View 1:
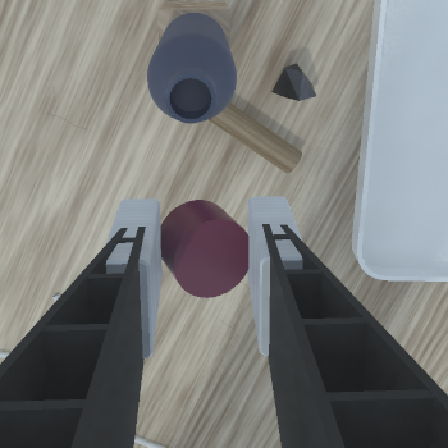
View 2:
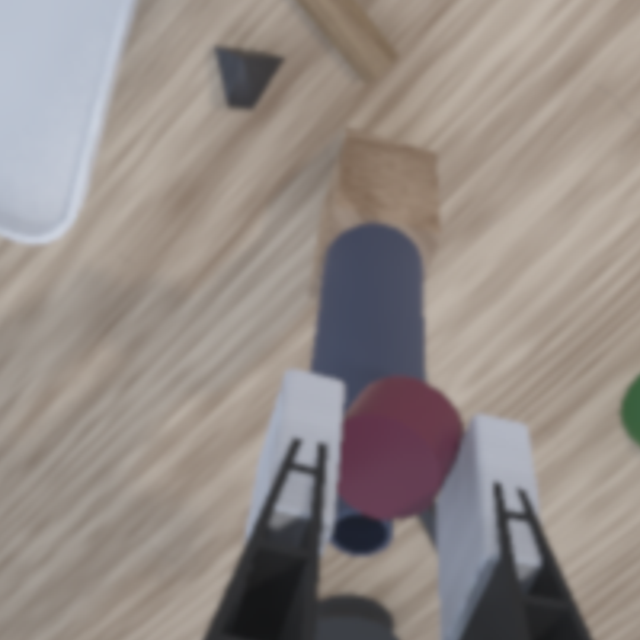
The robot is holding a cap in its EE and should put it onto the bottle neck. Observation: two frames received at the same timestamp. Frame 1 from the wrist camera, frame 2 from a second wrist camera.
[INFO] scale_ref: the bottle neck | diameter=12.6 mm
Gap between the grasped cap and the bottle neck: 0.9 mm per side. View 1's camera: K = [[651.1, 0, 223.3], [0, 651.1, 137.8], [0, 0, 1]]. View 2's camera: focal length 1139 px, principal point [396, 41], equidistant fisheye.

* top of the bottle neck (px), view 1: [190, 98]
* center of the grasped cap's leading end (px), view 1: [194, 236]
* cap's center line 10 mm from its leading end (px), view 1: [208, 252]
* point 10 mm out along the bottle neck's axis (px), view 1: [190, 107]
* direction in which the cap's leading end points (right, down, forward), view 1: [-0.37, -0.25, 0.89]
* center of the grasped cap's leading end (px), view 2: [408, 427]
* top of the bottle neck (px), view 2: [359, 533]
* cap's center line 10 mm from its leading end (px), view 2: [388, 457]
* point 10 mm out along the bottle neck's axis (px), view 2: [357, 570]
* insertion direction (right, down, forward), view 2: [0.01, -0.30, 0.96]
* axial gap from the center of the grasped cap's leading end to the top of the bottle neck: 8.6 mm
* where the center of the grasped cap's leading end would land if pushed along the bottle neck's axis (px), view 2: [408, 397]
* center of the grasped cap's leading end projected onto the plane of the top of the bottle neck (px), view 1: [194, 222]
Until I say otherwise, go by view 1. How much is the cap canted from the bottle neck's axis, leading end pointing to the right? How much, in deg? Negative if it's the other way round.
-20
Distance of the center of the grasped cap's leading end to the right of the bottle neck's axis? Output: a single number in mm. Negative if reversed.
2.1
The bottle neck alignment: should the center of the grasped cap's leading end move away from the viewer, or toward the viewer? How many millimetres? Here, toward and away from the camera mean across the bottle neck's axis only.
toward, 32.6 mm
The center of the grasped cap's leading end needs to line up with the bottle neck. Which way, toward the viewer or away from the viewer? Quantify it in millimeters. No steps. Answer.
toward, 32.6 mm
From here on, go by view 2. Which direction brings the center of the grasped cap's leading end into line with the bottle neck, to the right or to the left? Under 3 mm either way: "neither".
left
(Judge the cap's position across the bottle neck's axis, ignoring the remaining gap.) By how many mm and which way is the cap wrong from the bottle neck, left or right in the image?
8.0 mm right
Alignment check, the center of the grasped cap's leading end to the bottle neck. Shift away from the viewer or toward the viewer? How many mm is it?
away, 31.7 mm
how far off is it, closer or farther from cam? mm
closer, 31.7 mm
